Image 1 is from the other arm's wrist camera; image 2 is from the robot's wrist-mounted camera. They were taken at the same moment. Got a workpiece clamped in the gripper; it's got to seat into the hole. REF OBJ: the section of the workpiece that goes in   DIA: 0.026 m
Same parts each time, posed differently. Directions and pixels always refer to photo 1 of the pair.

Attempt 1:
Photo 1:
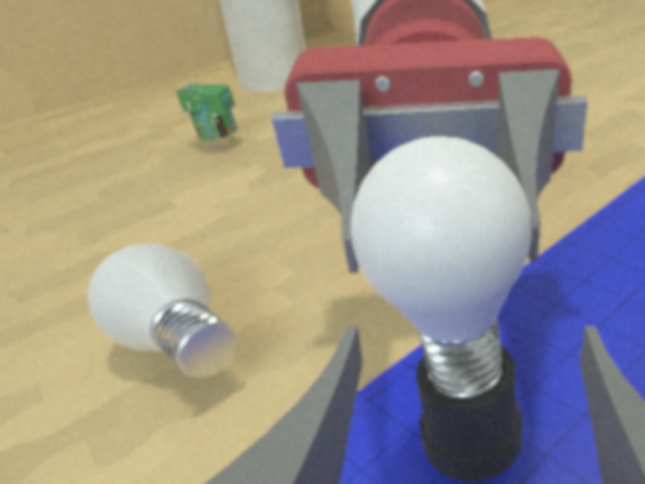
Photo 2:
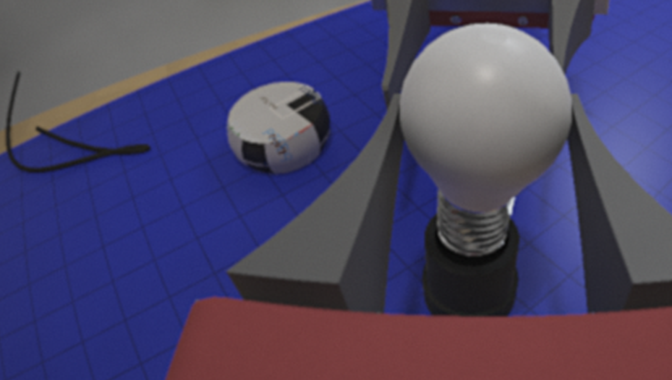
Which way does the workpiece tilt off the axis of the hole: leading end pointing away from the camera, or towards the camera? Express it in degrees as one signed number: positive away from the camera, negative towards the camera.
-1

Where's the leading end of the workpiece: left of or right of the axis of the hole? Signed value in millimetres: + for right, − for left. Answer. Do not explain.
+0.1

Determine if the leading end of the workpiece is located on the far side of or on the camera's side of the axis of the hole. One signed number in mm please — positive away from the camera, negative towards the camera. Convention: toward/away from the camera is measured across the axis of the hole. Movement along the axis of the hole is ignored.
-2.4

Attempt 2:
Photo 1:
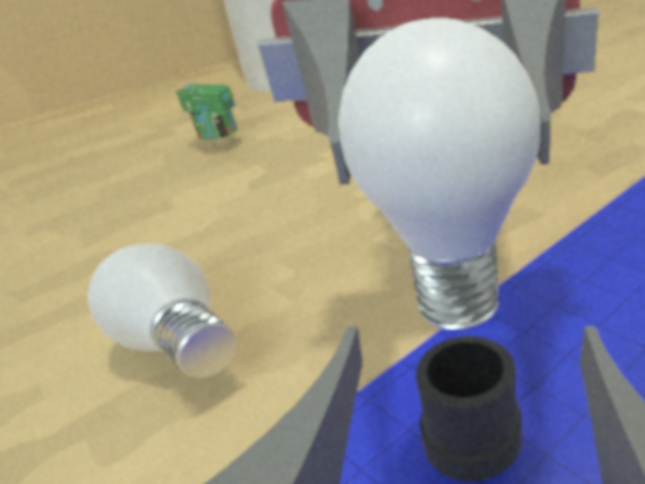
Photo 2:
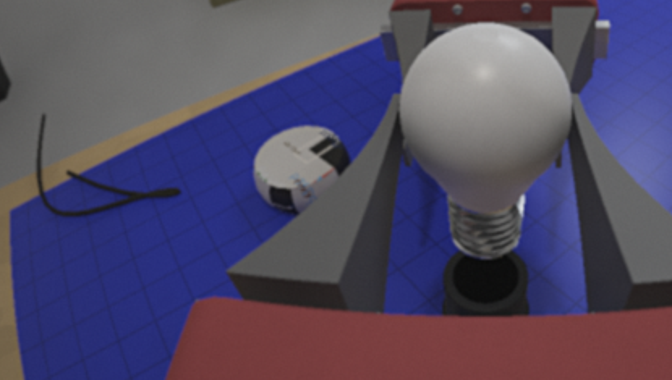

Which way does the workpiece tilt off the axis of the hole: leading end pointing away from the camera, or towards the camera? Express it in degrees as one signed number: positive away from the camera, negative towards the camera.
0

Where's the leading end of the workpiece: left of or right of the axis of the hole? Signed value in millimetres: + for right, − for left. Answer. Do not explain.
0.0

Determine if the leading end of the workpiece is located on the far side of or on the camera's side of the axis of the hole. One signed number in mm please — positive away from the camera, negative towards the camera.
0.0
